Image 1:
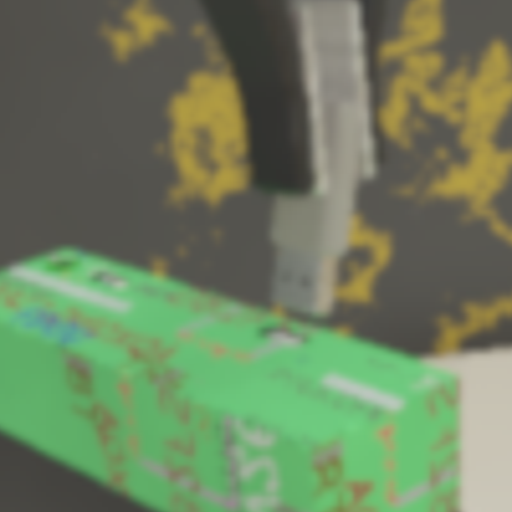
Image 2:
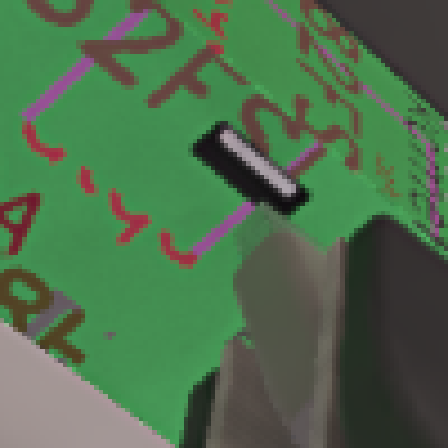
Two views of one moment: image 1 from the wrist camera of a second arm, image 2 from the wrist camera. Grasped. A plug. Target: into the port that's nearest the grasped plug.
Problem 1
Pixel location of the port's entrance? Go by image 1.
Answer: [282, 336]

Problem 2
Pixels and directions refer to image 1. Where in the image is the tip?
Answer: [300, 308]

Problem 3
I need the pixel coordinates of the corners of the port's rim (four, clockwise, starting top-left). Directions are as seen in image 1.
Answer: [251, 332], [270, 325], [313, 339], [294, 347]

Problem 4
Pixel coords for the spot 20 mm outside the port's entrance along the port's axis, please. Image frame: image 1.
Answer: [274, 243]

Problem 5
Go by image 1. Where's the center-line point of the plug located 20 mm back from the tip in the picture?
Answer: [313, 208]

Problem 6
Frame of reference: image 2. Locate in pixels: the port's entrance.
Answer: [251, 172]

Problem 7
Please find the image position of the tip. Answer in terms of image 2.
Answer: [293, 250]

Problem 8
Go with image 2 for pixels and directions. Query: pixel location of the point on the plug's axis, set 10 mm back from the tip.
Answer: [310, 289]

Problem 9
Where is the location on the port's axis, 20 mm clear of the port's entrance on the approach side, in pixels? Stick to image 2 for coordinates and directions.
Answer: [240, 285]

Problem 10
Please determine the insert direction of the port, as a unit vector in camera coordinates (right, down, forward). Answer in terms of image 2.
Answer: [-0.09, -0.50, 0.86]

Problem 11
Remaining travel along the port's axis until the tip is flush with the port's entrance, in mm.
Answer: 7.6 mm

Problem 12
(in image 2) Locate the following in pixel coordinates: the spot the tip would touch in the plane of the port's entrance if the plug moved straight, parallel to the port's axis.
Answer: [295, 209]

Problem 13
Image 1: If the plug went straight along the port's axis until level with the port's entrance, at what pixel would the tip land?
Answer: [303, 343]

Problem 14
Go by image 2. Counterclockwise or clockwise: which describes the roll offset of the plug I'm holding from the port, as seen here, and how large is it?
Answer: Counterclockwise, 4°.

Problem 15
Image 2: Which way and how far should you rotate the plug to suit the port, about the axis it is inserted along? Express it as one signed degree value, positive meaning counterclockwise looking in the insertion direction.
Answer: -4°

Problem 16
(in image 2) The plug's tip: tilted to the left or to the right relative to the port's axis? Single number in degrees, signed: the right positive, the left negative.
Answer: -10

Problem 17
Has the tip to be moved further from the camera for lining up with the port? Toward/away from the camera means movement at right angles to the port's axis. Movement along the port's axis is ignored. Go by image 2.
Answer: no

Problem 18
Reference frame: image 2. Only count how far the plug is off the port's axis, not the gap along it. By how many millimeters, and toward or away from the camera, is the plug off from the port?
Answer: 4.0 mm away from the camera.

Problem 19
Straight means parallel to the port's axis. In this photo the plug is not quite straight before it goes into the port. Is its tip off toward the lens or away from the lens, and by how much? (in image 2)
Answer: Away from the lens, 12°

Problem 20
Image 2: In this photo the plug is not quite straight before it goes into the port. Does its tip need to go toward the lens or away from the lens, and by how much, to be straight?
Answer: Toward the lens, 12°

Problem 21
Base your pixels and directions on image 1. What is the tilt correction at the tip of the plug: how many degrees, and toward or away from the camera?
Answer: 11° away from the camera

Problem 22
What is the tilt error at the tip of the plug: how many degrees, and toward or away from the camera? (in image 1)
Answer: 11° toward the camera
